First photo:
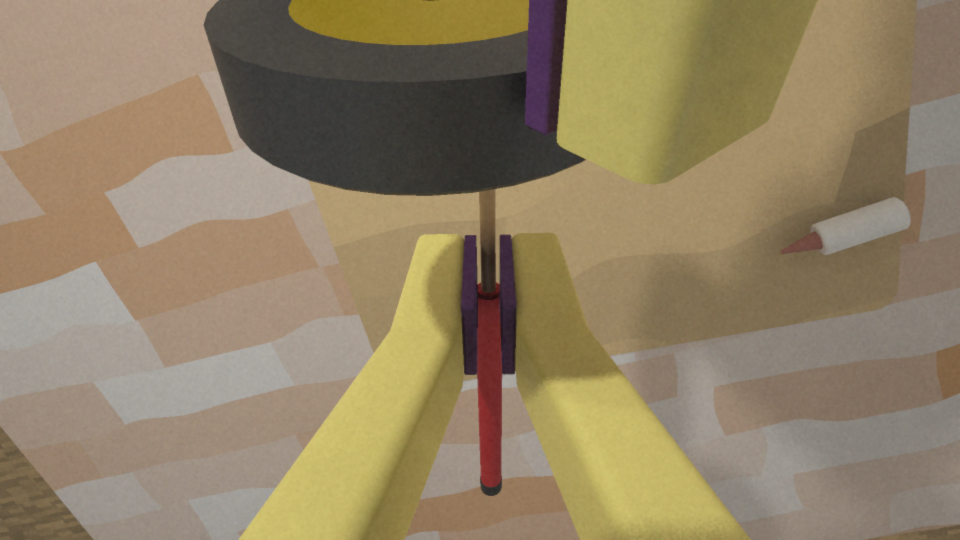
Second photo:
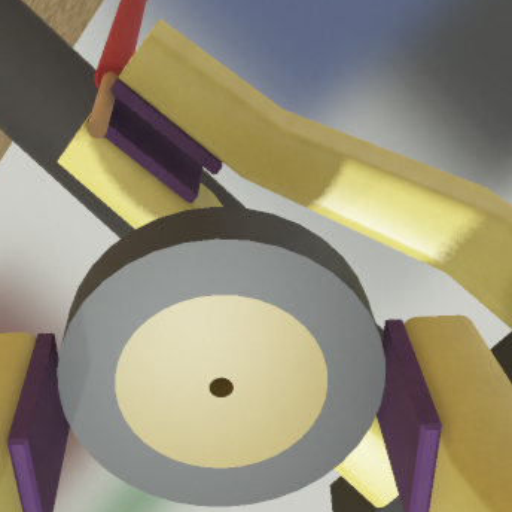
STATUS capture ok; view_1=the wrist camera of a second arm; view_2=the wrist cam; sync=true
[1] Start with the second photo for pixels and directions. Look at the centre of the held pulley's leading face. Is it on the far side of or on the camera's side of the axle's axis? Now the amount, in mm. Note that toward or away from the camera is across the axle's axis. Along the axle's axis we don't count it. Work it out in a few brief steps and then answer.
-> The second photo: leading end at (219, 346), axle at (96, 129)
The first photo: leading end at (439, 93), axle at (487, 181)
Let g be the gap along the axis, d the offset away from the second photo's camera, and s the offset to the right in the second photo
s ≈ 21.5 mm
In the second photo it looks 23.5 mm out along the axis: 0.34 g + 0.92 d - 0.21 s = 23.5
In the first photo it looks 10.0 mm out along the axis: 0.85 g - 0.28 d - 0.44 s = 10.0
Solving: g = 29.4 mm, d = 19.6 mm
Answer: far side, 19.6 mm
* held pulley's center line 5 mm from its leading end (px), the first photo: (436, 48)
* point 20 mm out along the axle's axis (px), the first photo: (485, 74)
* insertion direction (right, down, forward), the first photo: [0.02, 0.77, 0.64]
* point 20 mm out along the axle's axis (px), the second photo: (83, 177)
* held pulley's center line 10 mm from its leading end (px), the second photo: (221, 386)
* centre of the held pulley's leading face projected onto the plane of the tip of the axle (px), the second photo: (216, 253)
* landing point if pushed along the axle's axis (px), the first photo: (452, 285)
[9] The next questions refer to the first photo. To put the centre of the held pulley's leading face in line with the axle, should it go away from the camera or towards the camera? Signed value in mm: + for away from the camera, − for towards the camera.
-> +28.4
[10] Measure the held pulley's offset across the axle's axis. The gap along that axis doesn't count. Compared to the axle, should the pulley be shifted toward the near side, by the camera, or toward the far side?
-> Toward the far side, 28.4 mm.
